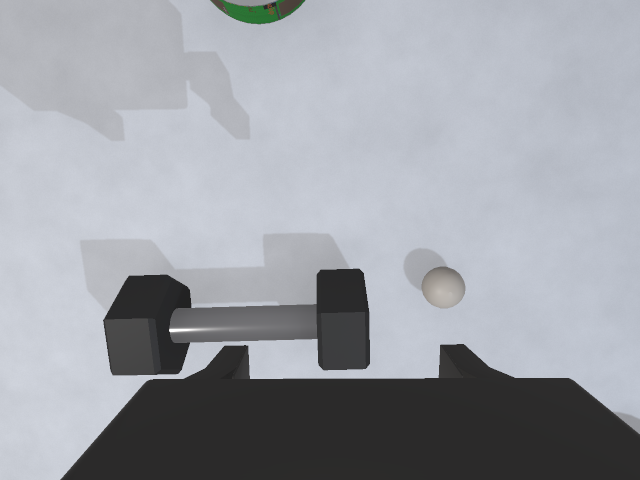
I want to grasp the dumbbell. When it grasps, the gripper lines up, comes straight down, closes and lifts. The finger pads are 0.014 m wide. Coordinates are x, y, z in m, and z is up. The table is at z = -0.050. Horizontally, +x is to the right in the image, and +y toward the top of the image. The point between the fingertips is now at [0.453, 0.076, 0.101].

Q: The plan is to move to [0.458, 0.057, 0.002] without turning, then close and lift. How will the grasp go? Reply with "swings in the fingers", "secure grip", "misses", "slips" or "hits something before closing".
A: slips
